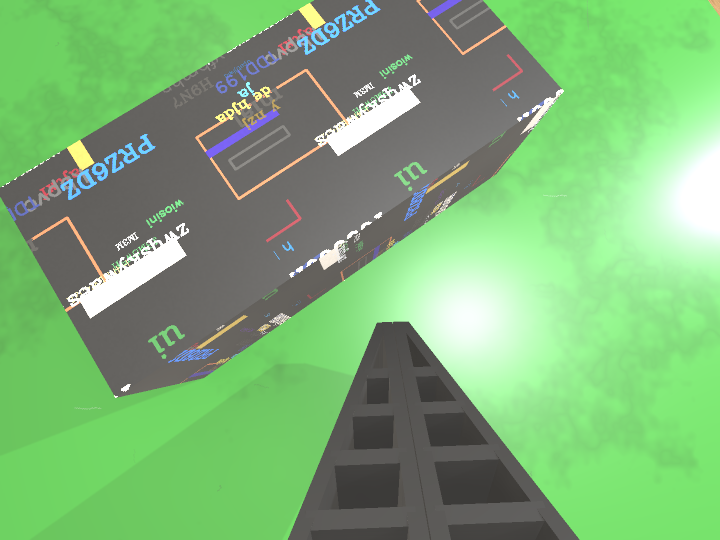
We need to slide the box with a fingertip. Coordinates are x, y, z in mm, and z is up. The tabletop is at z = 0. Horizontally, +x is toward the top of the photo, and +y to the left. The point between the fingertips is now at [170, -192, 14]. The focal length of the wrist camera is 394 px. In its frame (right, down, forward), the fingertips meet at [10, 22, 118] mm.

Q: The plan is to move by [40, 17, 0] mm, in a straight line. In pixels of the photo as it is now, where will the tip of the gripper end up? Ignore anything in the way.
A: [335, 216]

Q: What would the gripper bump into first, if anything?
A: The box

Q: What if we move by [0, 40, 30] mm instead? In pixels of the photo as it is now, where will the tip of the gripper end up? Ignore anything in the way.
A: [226, 344]

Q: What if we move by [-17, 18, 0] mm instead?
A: [332, 402]

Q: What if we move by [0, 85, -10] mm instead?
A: [124, 344]
